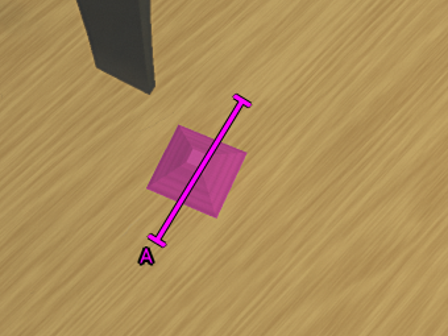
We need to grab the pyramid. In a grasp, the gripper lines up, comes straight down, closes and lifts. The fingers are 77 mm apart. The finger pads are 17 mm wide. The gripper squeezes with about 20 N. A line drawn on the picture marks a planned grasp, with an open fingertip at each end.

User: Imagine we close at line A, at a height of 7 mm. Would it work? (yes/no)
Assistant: no
